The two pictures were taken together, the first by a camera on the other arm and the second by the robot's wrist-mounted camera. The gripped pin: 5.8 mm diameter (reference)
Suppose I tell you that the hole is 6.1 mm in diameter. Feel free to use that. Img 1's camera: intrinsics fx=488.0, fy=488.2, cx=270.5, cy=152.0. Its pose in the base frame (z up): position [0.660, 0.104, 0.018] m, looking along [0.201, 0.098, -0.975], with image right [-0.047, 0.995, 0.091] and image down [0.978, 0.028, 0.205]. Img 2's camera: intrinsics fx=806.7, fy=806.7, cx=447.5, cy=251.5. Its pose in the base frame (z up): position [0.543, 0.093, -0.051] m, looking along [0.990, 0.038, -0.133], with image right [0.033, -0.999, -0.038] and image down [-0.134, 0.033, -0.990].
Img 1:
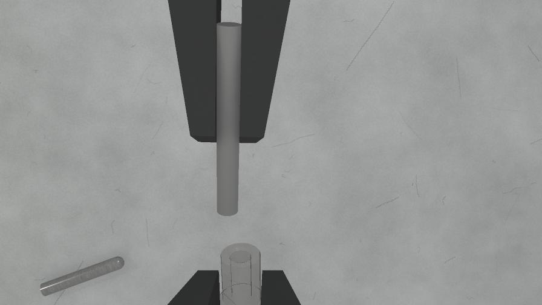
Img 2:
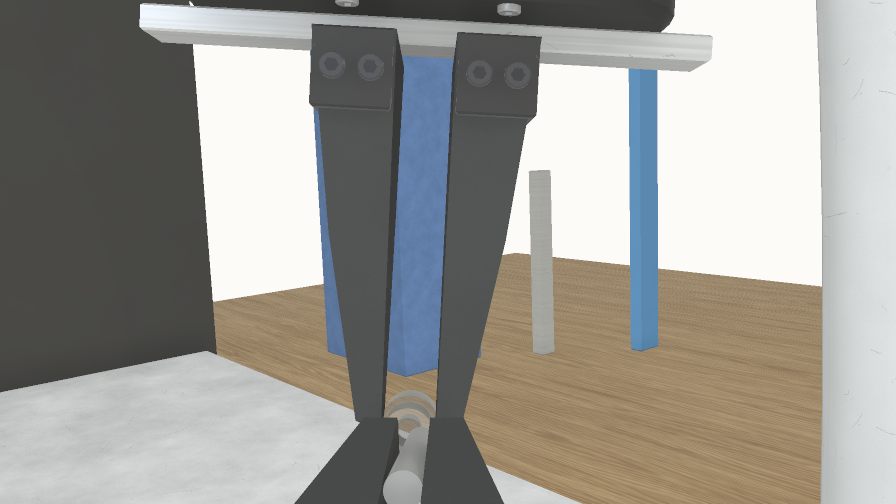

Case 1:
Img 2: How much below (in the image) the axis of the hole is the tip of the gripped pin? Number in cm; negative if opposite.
-0.07
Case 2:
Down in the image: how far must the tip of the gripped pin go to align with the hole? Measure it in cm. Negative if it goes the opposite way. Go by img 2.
+0.07
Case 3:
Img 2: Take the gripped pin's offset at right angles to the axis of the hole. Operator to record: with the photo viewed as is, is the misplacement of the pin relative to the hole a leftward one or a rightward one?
Rightward
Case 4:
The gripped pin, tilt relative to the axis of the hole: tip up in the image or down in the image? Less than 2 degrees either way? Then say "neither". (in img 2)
neither
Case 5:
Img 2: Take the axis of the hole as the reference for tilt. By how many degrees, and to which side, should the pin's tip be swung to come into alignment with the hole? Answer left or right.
2.4 degrees, left
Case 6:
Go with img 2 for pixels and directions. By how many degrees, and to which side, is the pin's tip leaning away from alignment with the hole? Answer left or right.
2.4 degrees, right
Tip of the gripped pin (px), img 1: (227, 210)
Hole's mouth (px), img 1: (240, 254)
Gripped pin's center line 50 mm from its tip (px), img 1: (229, 26)
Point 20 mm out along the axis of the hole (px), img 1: (238, 194)
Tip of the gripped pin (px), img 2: (421, 440)
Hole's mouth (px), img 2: (407, 434)
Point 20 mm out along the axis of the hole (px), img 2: (404, 447)
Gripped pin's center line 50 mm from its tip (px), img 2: (403, 490)
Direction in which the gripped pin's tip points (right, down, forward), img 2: [0.02, 0.09, 1.00]
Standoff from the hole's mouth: 1.55 cm
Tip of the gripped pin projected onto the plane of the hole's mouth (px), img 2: (422, 431)
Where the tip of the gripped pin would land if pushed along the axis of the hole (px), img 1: (229, 256)
